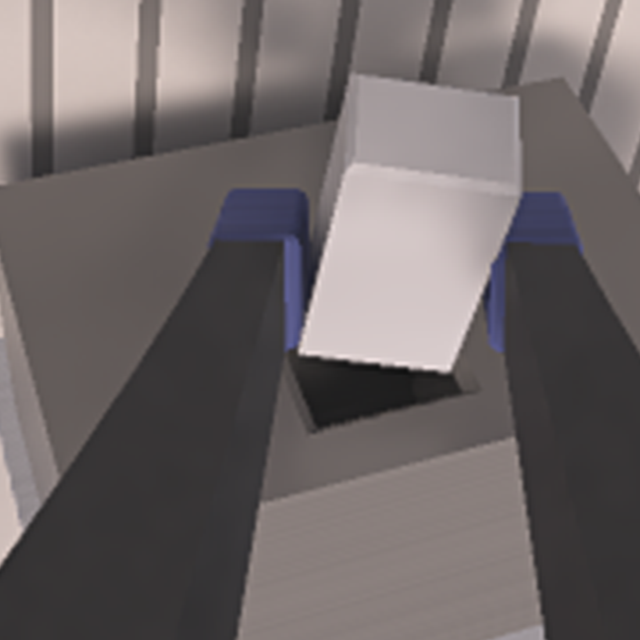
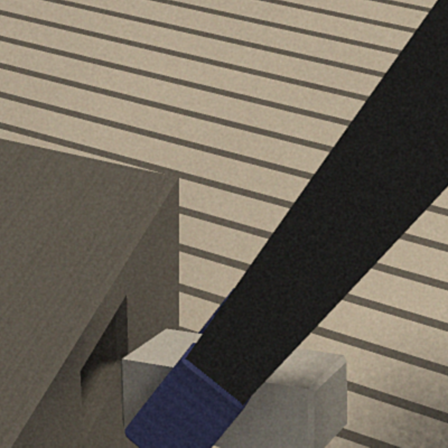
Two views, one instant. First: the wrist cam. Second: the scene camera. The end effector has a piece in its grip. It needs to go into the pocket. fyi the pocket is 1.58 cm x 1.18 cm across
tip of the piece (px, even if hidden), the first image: (375, 319)
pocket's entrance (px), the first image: (371, 358)
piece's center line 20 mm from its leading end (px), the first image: (412, 201)
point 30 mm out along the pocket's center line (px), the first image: (390, 141)
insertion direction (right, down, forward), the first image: [-0.07, 0.71, 0.70]
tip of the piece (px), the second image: (141, 376)
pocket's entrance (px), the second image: (105, 366)
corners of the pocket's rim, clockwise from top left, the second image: (123, 306), (125, 361), (87, 428), (84, 372)
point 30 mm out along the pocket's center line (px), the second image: (292, 418)
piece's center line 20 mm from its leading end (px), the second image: (263, 397)
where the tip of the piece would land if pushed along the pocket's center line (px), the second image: (105, 366)
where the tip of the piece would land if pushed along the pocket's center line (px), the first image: (371, 358)
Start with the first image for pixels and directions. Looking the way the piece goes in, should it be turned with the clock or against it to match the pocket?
Against it
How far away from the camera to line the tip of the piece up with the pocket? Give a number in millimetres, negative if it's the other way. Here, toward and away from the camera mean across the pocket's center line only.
0.0
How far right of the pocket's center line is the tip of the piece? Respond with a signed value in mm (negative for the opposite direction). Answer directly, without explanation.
0.0
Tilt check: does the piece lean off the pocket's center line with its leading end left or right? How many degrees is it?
7.1° left
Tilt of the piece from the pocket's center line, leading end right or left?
left
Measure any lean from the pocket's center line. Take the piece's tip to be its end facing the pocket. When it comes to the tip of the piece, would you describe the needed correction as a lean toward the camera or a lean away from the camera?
Toward
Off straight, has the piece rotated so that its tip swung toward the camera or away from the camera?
Away from the camera
